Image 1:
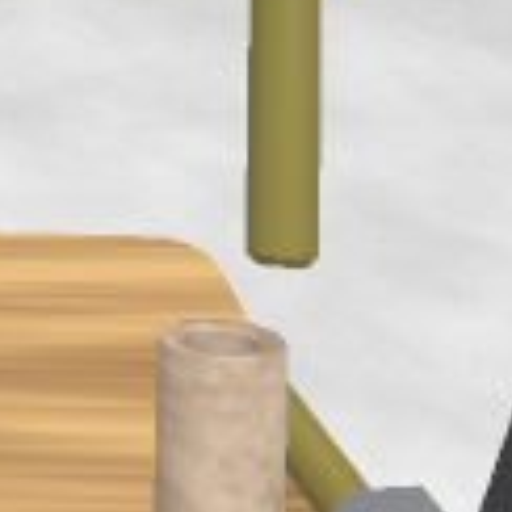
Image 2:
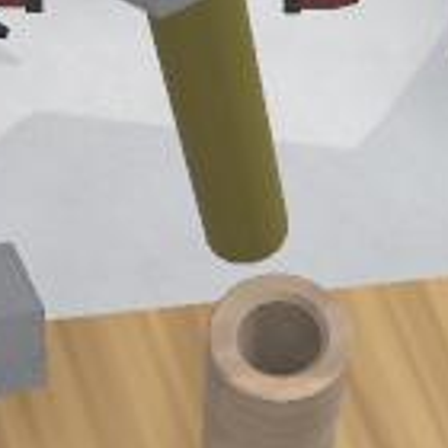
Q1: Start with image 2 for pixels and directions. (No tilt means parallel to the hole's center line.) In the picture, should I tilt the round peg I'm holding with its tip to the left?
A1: Yes

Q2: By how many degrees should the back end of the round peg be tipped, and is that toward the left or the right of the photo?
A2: 9.3°, toward the right.

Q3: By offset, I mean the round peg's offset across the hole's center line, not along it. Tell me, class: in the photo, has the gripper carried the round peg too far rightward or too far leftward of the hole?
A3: It has carried it too far leftward.

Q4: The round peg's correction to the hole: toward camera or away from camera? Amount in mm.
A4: Toward camera, 7 mm.
